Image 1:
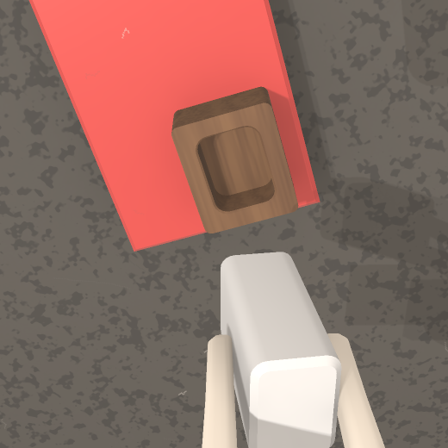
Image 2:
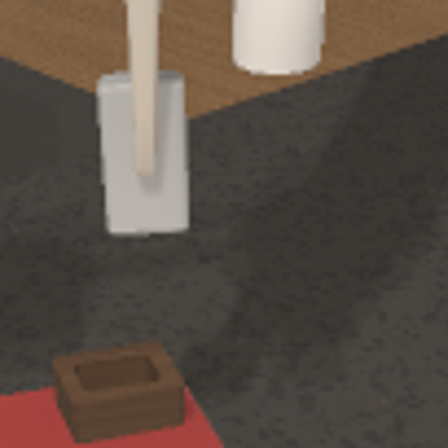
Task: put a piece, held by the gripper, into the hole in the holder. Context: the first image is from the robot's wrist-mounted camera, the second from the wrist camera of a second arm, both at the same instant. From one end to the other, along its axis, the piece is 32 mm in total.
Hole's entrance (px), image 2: (117, 371)
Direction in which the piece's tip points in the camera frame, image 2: [0.06, 0.86, 0.51]
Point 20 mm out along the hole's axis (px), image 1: (240, 213)
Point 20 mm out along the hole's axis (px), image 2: (114, 296)
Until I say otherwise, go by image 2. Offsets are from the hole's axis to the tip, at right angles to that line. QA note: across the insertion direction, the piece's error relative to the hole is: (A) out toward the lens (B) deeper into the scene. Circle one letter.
B
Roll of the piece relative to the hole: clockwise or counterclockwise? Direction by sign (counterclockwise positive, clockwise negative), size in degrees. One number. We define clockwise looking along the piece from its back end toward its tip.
-16
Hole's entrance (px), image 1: (236, 171)
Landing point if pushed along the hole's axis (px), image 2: (150, 366)
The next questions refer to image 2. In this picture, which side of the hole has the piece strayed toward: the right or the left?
It has strayed toward the right.
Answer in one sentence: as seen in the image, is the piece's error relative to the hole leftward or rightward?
Its error is rightward.
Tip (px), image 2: (148, 225)
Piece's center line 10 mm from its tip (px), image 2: (146, 181)
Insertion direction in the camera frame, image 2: [0.02, 0.79, 0.61]
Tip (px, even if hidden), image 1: (255, 294)
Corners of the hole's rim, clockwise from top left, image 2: (71, 363), (146, 350), (164, 379), (86, 393)
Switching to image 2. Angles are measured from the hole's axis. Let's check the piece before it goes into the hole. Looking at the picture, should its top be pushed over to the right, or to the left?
Right
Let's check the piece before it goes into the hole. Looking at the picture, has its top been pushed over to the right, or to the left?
Left
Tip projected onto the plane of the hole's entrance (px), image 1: (245, 203)
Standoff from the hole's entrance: 36.3 mm
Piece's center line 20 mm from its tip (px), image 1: (278, 361)
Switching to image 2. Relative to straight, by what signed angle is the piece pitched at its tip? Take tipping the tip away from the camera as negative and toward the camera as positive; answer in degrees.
+7°
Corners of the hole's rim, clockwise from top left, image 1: (193, 141), (255, 124), (277, 199), (218, 215)
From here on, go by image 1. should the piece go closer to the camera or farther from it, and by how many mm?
closer to the camera, 8.2 mm
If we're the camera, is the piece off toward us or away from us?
away from us
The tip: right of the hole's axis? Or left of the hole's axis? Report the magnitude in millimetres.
1.3 mm right
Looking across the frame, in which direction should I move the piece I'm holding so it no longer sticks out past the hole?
To the left.
